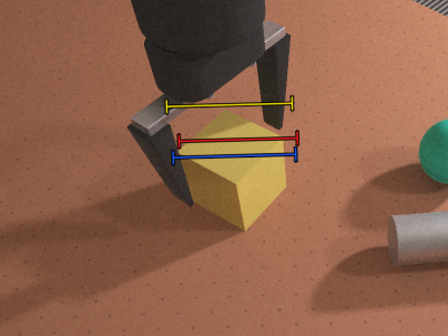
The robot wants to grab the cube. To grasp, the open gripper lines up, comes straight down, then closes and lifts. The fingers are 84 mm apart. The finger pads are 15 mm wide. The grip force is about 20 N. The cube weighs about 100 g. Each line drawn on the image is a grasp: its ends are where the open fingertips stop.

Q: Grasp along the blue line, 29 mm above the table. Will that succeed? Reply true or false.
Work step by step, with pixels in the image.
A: Open fingertips: (173, 157) and (295, 154)
Way in: clear.
The fingers overlap it by 20 mm from their tips.
Width at the pads: 61 mm
Once gripped, the pads press on it about 15° from head-on.
Weight: about 100 g
Center of mass: (235, 170), 10 mm horizontally from the middle of where it's gripped
The pads can hold that.
Answer: true
